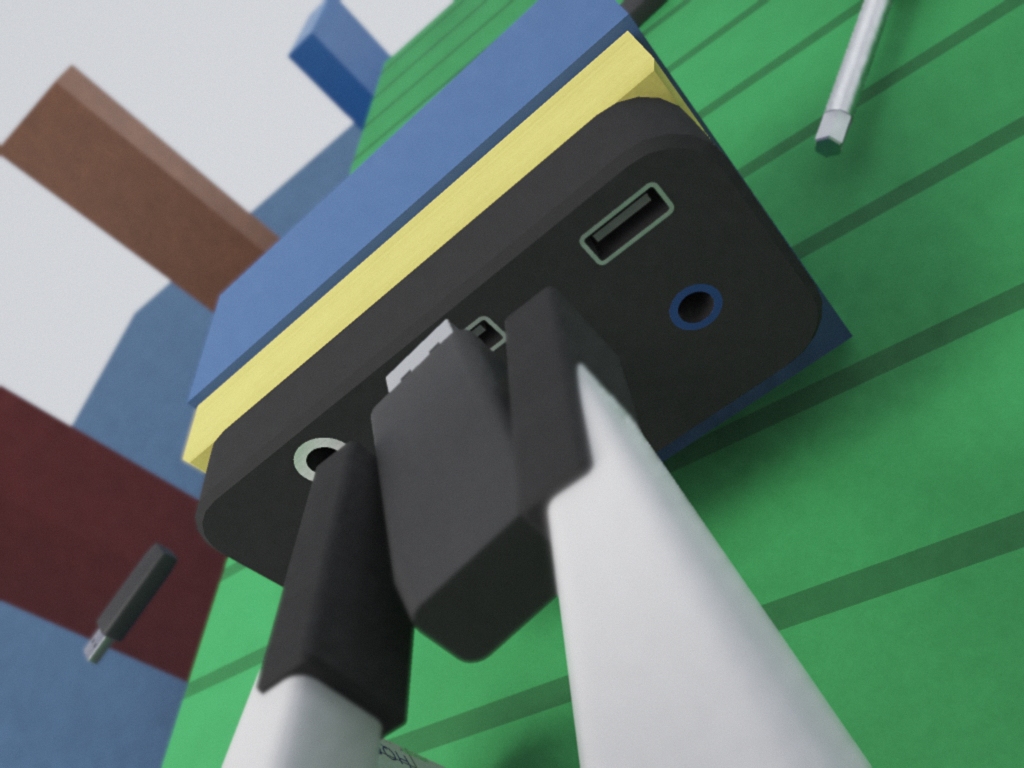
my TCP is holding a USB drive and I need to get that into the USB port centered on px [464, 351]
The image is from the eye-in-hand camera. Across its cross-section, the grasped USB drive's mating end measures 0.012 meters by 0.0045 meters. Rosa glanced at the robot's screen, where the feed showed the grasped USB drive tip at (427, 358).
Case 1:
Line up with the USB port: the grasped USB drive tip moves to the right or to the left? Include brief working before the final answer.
Leading end at (427, 358), USB port at (464, 351)
Gap along the axis ≈ 11.8 mm
Pushed straight in, it lands at (423, 313)
Its miss has a component of 36.2 px to the left
Scale that way ≈ 6.55 px/mm
Offset = 36.2 / 6.55 = 5.5 mm
So: Right
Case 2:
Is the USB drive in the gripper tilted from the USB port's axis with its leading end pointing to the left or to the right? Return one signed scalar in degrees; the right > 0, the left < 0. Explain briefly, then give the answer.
Leading end at (427, 358)
50 mm back along its center line: (500, 571)
If it were straight, that would be at (451, 676)
The difference has a component of 60.2 px to the right
At about 11.59 px/mm, that's 60.2 / 11.59 = 5.2 mm
Its back end leans asin(5.2 / 50) = 6° that way, so its leading end points to the left
So: -6
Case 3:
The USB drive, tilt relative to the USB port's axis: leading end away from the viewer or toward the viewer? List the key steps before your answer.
If it were straight, the USB drive would be seen about 35° from end-on
It's seen about 22° from end-on
Its back end leans 35 - 22 = 13° toward the viewer, so its leading end points away from the viewer
So: Away
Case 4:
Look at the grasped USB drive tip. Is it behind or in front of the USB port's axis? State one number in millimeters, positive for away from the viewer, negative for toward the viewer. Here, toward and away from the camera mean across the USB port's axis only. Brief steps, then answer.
Leading end at (427, 358), USB port at (464, 351)
Gap along the axis ≈ 11.8 mm
Pushed straight in, it lands at (423, 313)
Its miss has a component of 42.4 px toward the viewer
Scale that way ≈ 5.47 px/mm
Offset = 42.4 / 5.47 = 7.8 mm
So: -7.8
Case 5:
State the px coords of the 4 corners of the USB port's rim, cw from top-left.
(424, 365), (483, 318), (504, 337), (445, 383)
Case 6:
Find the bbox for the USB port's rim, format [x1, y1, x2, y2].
[424, 318, 504, 383]
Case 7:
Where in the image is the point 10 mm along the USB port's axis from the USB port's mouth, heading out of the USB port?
(469, 390)
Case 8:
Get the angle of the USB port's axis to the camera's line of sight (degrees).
35°
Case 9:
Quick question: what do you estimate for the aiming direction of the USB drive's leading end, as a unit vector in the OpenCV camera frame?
[-0.22, -0.38, 0.90]
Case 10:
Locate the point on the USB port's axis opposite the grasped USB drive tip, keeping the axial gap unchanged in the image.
(470, 397)
